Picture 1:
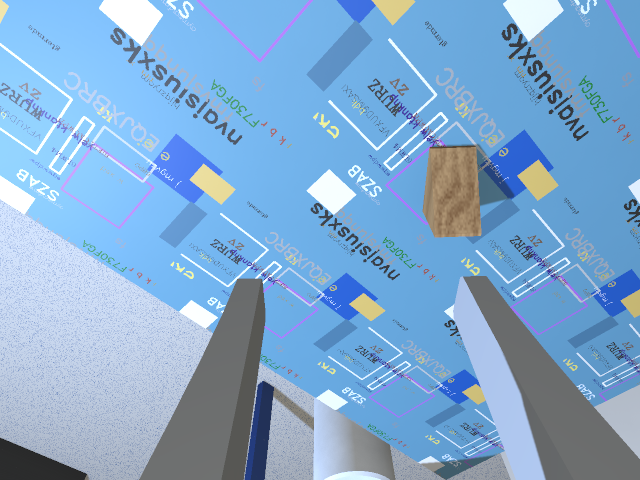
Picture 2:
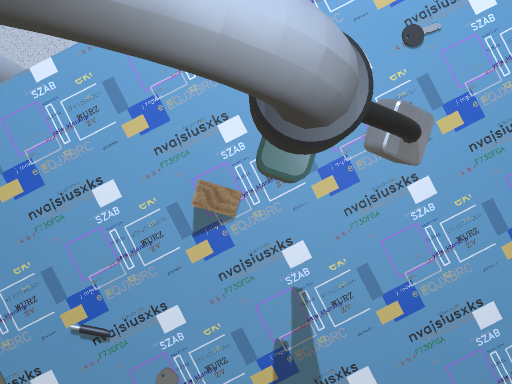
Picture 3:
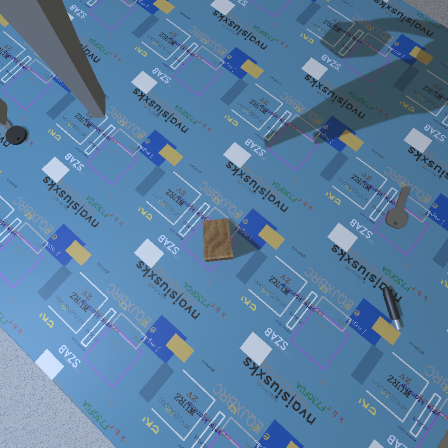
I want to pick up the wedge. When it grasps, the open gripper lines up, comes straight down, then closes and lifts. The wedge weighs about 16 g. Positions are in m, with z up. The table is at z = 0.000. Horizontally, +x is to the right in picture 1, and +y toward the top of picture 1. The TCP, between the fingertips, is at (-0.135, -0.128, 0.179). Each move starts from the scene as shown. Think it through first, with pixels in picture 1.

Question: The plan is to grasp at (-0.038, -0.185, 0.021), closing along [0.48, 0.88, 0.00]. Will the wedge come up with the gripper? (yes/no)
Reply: Open fingertips: (463, 234) and (511, 176)
Their height above the table: 0.021 m
Way in: clear.
The fingers overlap it by 0.014 m from their tips.
They meet a corner or a slope.
That's too steep for friction to hold.
Answer: no

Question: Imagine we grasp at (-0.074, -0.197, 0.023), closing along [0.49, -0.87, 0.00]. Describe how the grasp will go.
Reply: Open fingertips: (413, 195) and (440, 250)
Their height above the table: 0.023 m
Way in: clear.
The fingers overlap it by 0.012 m from their tips.
They meet a corner or a slope.
That's too steep for friction to hold.
Answer: It slips out as the fingers close.

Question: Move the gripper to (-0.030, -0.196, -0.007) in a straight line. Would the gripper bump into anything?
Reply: Path of the gripper's tip: (360, 295) to (481, 202)
Height above the table: 0.179 m to -0.007 m
After 0.182 m, a finger hits the wedge at (434, 215).
Answer: Yes.
